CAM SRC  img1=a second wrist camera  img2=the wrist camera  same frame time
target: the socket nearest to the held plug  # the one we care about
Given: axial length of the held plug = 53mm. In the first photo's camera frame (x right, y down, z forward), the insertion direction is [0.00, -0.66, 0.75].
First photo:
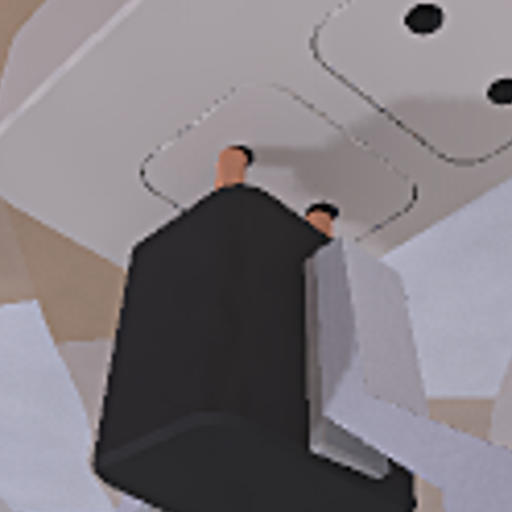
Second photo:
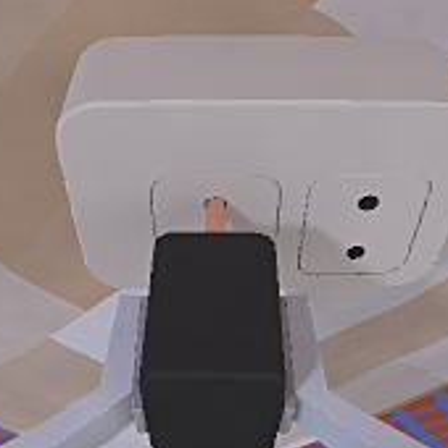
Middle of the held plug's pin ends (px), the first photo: (276, 187)
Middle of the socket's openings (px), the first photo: (281, 186)
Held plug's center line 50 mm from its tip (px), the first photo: (258, 478)
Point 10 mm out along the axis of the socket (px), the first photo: (281, 235)
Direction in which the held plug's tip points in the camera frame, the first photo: [0.05, -0.64, 0.77]
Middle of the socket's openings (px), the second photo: (215, 231)
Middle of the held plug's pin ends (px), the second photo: (215, 231)
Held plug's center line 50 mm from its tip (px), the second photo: (212, 410)
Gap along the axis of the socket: 0.8 mm
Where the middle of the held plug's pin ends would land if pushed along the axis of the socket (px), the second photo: (215, 228)
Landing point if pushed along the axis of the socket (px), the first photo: (276, 183)

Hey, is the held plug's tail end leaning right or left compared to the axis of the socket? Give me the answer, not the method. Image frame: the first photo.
Left

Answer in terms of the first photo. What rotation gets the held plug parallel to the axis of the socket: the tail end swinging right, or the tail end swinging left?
Right

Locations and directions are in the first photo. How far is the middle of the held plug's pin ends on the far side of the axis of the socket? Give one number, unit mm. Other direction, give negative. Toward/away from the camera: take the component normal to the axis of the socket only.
-0.6
